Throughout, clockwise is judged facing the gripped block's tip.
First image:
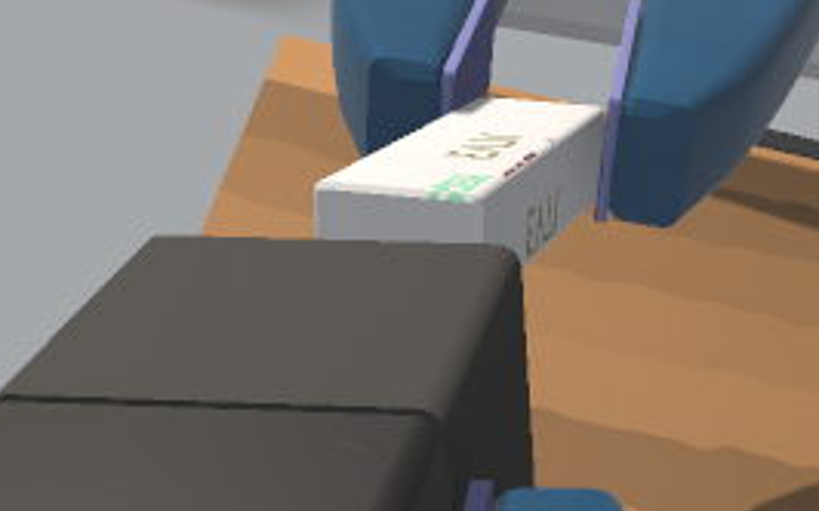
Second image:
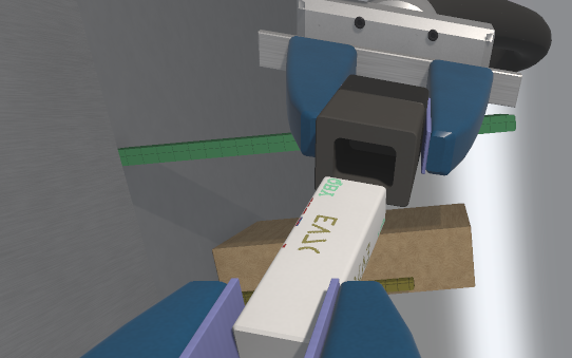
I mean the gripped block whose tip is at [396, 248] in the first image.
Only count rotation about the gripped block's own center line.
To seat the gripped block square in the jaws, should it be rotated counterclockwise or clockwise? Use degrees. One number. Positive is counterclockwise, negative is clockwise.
-6
